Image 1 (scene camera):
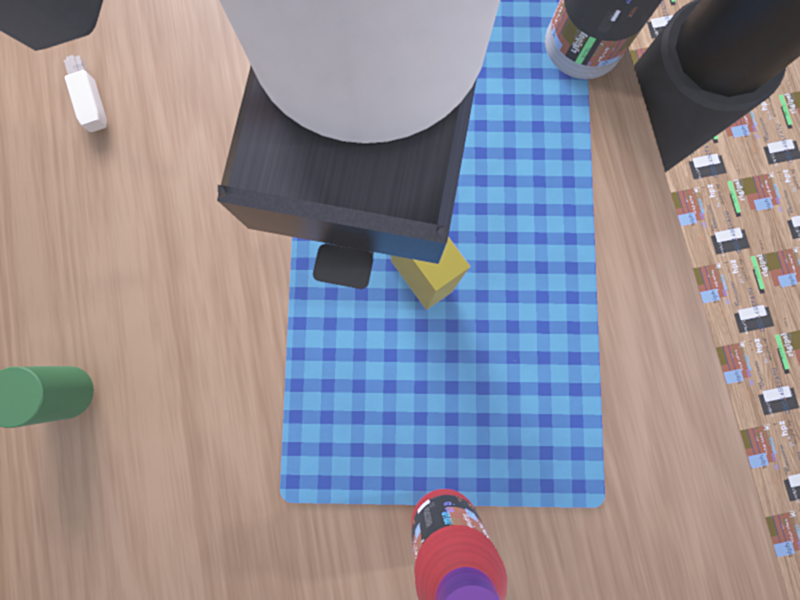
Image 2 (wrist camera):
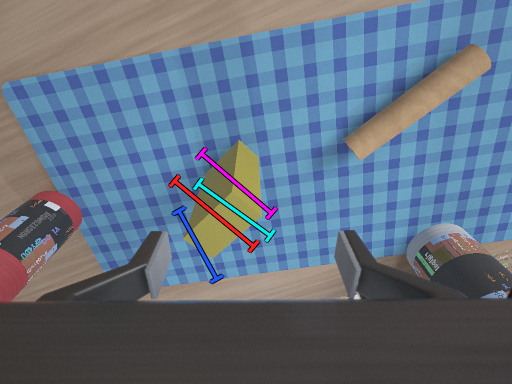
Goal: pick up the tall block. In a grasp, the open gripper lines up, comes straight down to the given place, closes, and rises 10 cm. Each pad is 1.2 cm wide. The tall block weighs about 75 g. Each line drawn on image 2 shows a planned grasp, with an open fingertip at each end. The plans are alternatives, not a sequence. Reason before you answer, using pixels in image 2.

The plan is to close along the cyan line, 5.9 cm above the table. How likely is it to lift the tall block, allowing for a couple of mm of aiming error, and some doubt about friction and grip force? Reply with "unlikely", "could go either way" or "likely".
Open fingertips: (198, 183) and (270, 235)
Way in: clear.
The fingers overlap it by 2.9 cm from their tips.
Width at the pads: 2.4 cm
Once gripped, the pads press on it head-on.
Weight: about 75 g
Center of mass: (227, 191), 0.1 cm horizontally from the middle of where it's gripped
The pads can hold that.
Answer: likely

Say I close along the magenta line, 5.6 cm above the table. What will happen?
Open fingertips: (201, 153) and (271, 213)
Way in: clear.
The fingers overlap it by 3.2 cm from their tips.
Width at the pads: 2.2 cm
Once gripped, the pads press on it head-on.
Weight: about 75 g
Center of mass: (227, 191), 1.4 cm horizontally from the middle of where it's gripped
The pads can hold that.
Answer: It's held firmly, and lifts cleanly.
